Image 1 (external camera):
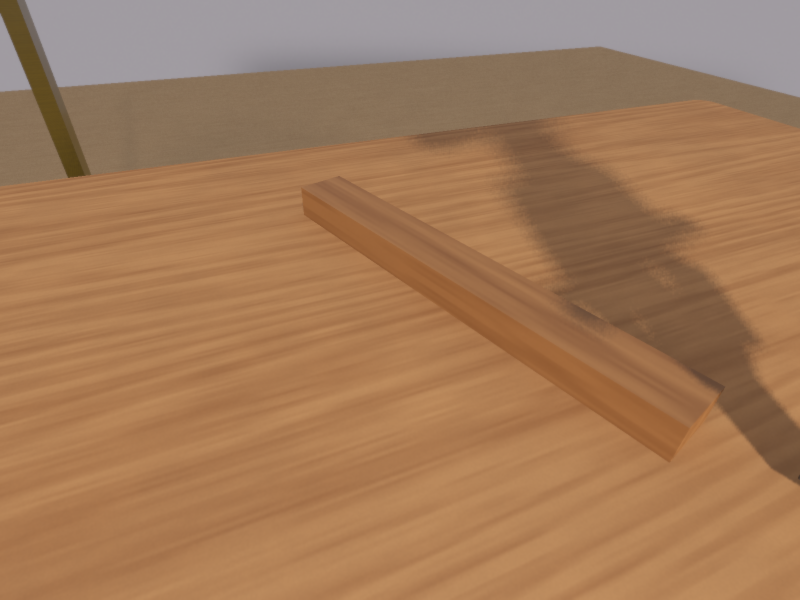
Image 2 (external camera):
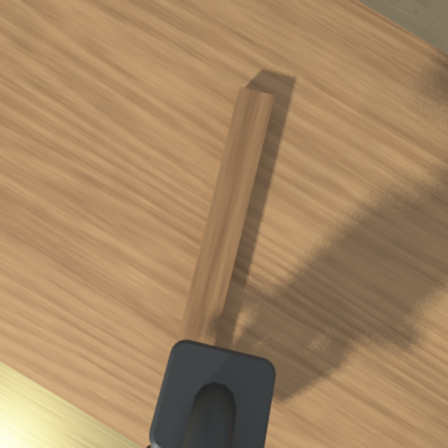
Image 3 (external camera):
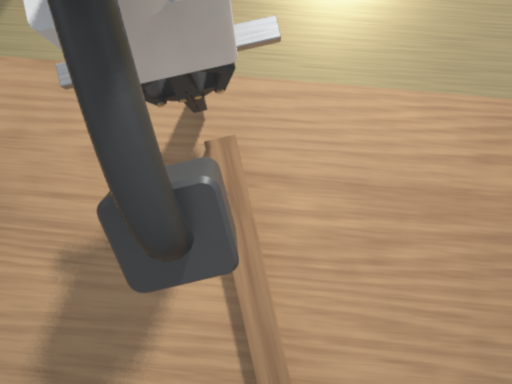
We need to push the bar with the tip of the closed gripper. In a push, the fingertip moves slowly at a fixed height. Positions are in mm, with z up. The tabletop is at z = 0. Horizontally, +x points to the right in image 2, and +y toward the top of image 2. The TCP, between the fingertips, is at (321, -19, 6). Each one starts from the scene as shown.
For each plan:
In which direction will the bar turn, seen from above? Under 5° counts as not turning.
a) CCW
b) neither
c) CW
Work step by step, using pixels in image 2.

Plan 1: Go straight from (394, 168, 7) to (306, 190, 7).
Center of mass: (220, 240)
Path: (295, 164) to (167, 133)
Looking along the push, its line passes 62 mm right of the center of mass.
Pushing on the right turns it counterclockwise.
Answer: a

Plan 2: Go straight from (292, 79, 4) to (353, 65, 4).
Center of mass: (220, 240)
Path: (146, 294) to (235, 315)
Looking along the push, its line passes 48 mm right of the center of mass.
Pushing on the right turns it counterclockwise.
Answer: a

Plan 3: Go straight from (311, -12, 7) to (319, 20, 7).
Center of mass: (220, 240)
Path: (174, 429) to (185, 381)
The line of the push goes through the center of mass.
That leaves almost no lever to turn it.
Answer: b

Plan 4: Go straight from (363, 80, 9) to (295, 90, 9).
Center of mass: (220, 240)
Path: (251, 294) to (149, 279)
Looking along the push, its line passes 33 mm left of the center of mass.
Pushing on the left turns it clockwise.
Answer: c

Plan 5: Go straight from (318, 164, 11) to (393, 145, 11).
Center of mass: (220, 240)
Path: (183, 170) to (295, 197)
Looking along the push, its line passes 40 mm left of the center of mass.
Pushing on the left turns it clockwise.
Answer: c
